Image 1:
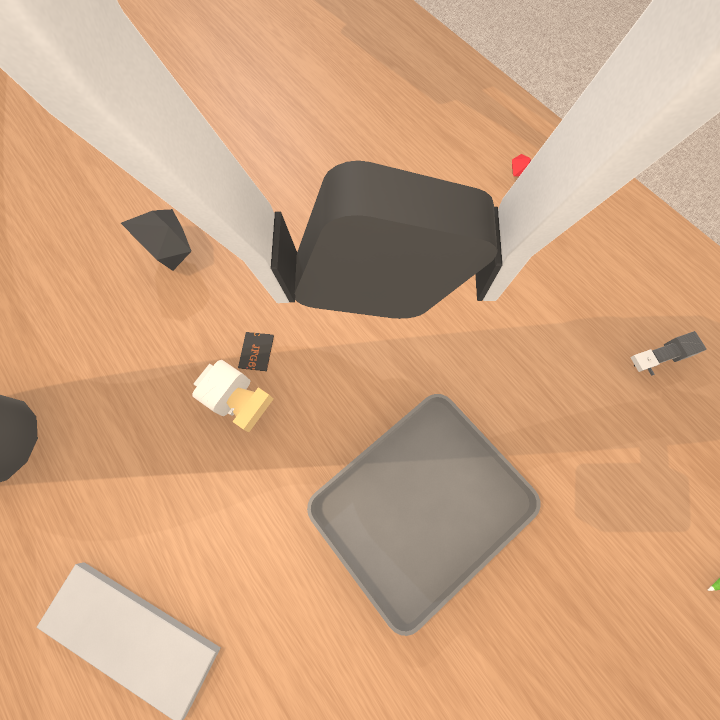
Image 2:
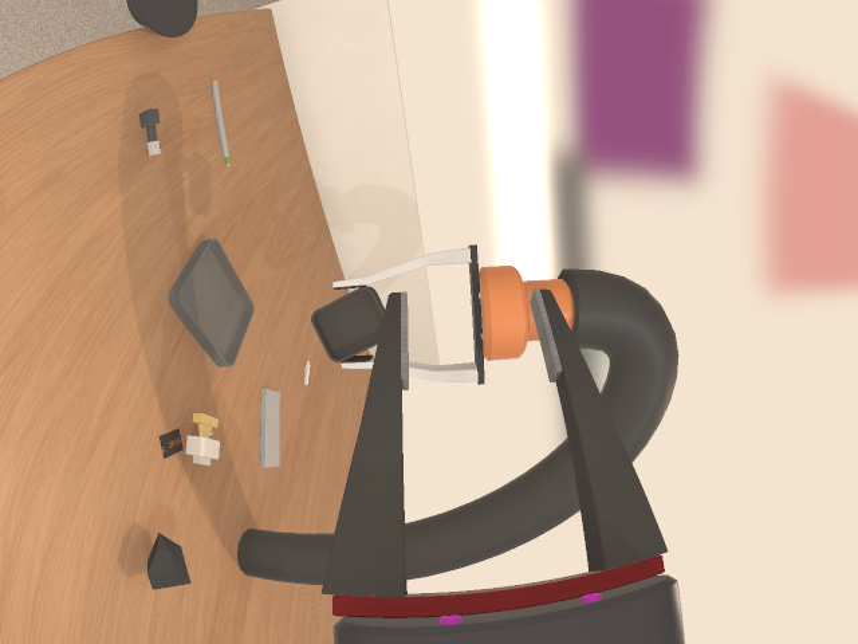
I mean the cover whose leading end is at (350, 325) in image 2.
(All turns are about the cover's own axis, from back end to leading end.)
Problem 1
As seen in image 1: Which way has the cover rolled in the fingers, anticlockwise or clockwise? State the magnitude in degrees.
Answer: clockwise, 21°
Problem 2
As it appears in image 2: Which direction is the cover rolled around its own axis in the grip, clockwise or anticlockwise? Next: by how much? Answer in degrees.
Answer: anticlockwise, 21°
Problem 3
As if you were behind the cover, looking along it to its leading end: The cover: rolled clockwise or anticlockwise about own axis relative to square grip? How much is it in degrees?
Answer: clockwise, 21°
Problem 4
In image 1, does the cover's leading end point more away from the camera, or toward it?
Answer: away
